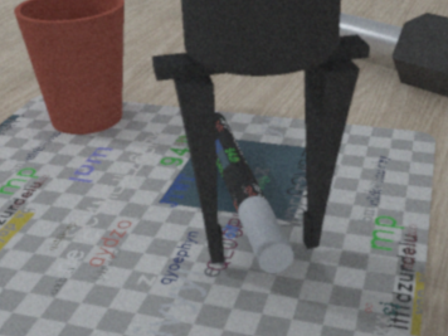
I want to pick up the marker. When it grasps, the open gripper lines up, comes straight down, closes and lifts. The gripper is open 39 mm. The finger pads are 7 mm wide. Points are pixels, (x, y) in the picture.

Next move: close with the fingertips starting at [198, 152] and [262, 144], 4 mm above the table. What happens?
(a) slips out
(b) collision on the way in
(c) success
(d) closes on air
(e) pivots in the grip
c
